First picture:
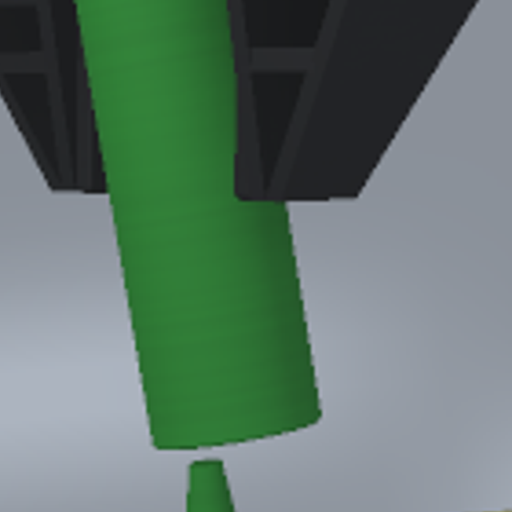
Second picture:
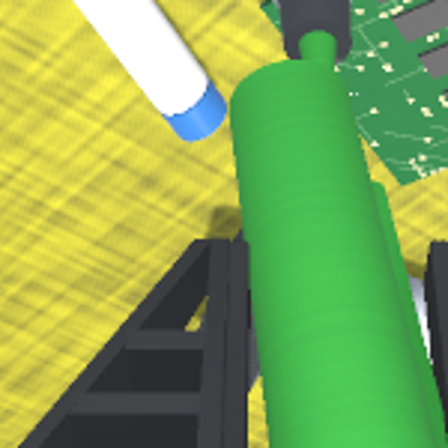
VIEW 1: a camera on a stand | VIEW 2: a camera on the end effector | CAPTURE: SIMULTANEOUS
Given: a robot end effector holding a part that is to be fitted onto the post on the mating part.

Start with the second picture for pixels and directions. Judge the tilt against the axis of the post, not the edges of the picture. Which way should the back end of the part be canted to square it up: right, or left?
It should be canted left.

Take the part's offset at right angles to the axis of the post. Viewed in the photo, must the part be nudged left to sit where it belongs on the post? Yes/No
No

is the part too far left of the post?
yes

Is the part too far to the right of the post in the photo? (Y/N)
N
